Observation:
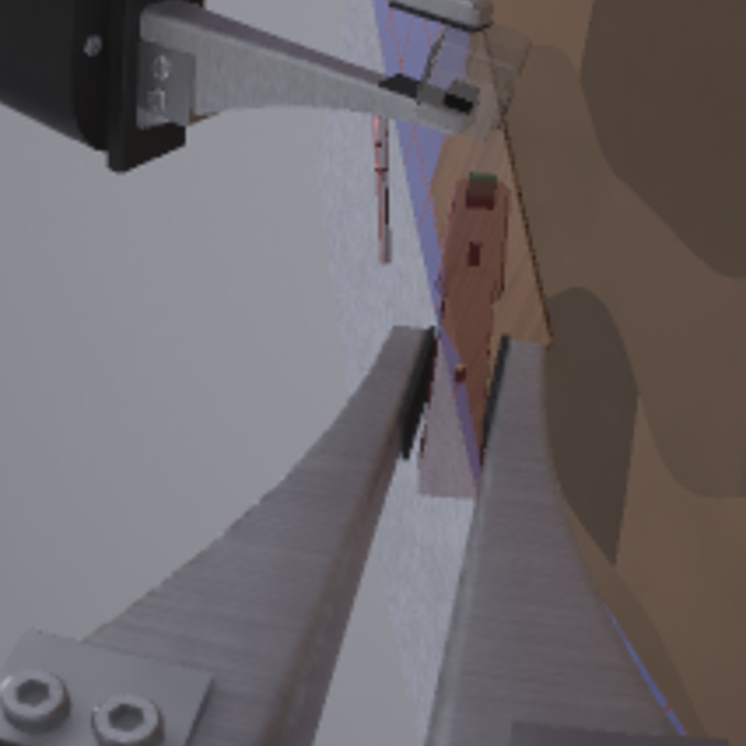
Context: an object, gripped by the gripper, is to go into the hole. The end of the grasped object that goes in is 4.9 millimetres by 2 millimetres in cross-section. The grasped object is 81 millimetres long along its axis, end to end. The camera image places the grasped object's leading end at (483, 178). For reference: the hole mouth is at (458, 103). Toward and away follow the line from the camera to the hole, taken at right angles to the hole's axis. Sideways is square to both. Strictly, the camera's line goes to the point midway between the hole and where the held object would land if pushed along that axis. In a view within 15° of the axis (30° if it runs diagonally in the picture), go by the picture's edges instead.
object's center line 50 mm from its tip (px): (464, 336)
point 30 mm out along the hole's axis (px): (421, 179)
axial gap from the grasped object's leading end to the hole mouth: 16 mm
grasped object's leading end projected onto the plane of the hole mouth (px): (498, 138)
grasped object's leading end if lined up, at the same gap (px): (439, 141)

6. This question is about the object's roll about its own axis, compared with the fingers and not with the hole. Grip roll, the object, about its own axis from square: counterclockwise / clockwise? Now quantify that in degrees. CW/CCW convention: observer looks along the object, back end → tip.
Can't tell exactly from this view: probably between 12° clockwise and 22° counterclockwise. A closer look or another angle would help.

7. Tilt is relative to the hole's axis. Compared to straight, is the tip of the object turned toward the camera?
No

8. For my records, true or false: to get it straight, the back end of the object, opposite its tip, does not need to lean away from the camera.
False

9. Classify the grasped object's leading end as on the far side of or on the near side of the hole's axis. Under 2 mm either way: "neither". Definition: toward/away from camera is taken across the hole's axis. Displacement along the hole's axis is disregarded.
far side

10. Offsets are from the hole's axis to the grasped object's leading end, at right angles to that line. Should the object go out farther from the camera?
No

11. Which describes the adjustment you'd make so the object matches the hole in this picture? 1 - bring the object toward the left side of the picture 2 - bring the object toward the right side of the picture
1

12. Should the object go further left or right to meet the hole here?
left

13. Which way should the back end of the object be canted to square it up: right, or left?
It should be canted left.

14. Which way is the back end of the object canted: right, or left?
It's canted right.

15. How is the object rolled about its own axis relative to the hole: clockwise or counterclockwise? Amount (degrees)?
Unclear from this view: probably between 5° clockwise and 30° counterclockwise. A closer look or another angle would help.
